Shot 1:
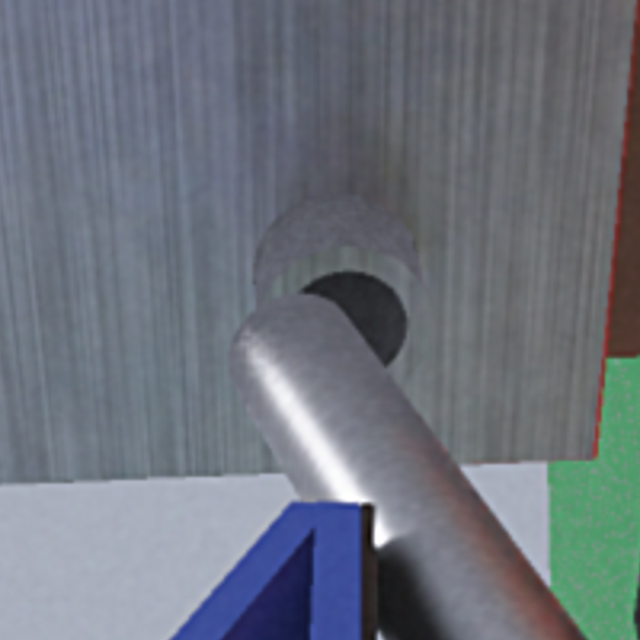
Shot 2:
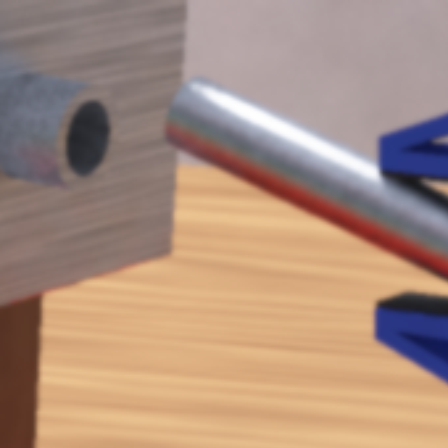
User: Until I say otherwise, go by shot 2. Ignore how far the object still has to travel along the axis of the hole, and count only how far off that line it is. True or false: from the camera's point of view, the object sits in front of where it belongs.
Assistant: False
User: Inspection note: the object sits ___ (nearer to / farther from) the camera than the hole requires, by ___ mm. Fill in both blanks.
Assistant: Farther from, 3 mm
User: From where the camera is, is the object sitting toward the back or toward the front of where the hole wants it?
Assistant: back
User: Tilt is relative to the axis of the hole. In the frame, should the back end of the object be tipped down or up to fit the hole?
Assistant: up
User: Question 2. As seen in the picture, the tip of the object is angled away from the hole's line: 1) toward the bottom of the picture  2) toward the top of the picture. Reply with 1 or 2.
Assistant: 2
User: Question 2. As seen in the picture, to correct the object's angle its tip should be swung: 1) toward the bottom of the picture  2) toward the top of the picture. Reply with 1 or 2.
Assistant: 1
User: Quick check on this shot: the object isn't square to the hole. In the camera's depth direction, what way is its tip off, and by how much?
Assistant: Toward the camera, 4°
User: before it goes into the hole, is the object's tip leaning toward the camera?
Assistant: yes
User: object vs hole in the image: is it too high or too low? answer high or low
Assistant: high
